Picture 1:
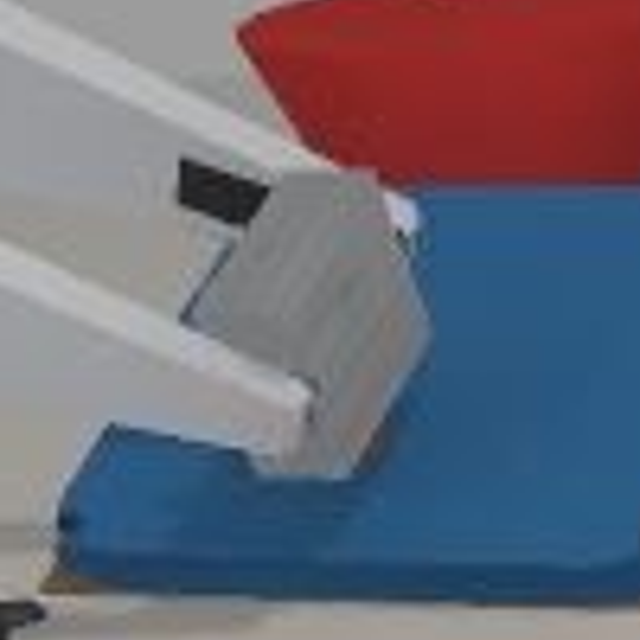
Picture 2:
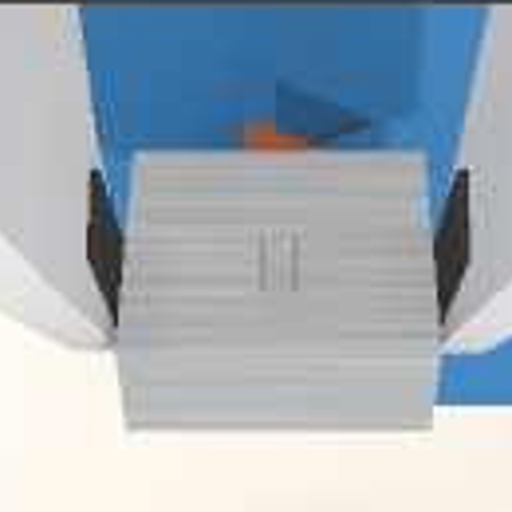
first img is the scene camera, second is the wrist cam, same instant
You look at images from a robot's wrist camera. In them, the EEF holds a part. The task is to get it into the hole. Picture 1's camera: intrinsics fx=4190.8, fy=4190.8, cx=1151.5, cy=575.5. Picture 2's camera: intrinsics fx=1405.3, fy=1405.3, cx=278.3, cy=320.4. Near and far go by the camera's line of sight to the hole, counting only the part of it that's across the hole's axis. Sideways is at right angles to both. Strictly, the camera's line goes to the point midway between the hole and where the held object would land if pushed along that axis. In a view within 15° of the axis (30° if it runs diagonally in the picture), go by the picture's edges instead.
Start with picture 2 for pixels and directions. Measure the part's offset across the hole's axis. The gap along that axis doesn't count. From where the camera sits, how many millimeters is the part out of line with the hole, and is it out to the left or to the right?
4.0 mm, to the left
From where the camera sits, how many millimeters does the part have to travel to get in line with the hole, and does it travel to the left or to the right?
4.0 mm, to the right
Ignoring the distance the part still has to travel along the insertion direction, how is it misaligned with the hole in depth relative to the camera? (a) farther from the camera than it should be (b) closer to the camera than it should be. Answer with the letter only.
a
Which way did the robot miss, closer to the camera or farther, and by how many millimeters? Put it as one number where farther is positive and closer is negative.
+2.7 mm
